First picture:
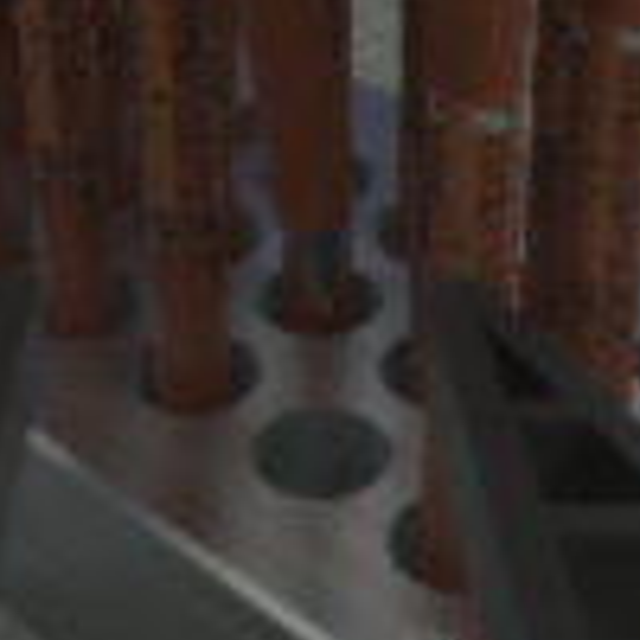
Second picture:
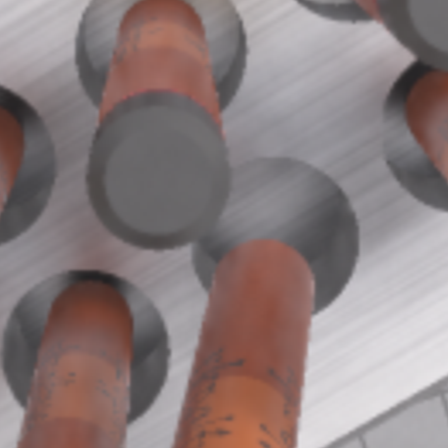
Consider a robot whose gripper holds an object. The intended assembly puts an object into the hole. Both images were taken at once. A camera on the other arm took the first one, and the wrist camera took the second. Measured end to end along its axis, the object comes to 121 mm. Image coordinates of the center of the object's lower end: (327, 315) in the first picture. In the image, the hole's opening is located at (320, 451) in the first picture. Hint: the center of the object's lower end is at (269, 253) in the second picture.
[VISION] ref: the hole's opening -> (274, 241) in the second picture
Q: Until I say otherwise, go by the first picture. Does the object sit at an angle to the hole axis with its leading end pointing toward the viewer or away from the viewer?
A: toward

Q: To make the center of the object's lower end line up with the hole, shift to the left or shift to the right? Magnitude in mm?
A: 0.9 mm left

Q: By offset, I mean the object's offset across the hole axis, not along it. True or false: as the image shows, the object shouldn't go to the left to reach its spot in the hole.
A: False

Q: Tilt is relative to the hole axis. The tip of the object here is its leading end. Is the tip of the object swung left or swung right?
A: It's swung right.

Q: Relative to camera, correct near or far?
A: Near

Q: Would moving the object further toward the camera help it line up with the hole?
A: Yes
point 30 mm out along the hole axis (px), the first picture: (316, 190)
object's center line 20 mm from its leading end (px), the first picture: (299, 128)
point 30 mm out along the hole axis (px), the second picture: (288, 295)
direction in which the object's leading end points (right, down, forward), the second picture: [0.05, -0.29, 0.96]
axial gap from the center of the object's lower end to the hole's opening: 15.4 mm
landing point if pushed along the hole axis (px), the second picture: (263, 228)
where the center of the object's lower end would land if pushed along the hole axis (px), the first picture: (329, 443)
